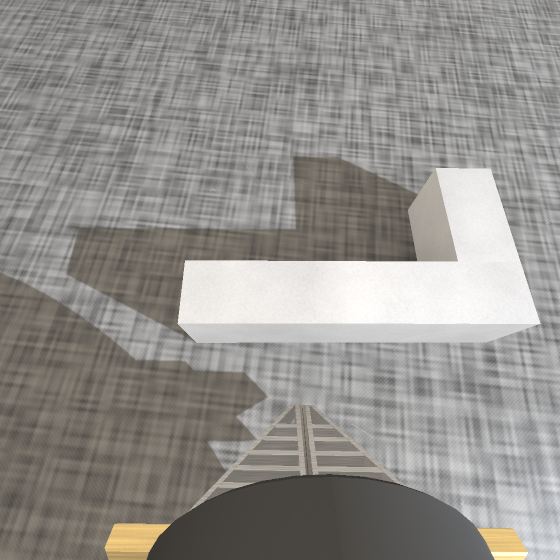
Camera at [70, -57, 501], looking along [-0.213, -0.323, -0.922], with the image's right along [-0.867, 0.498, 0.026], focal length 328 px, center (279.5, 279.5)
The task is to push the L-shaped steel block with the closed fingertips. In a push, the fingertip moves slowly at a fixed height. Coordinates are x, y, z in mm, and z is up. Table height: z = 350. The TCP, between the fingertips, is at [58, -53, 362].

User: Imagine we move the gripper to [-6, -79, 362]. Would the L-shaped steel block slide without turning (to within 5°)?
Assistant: Yes.

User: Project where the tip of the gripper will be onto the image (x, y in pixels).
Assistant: [390, 283]
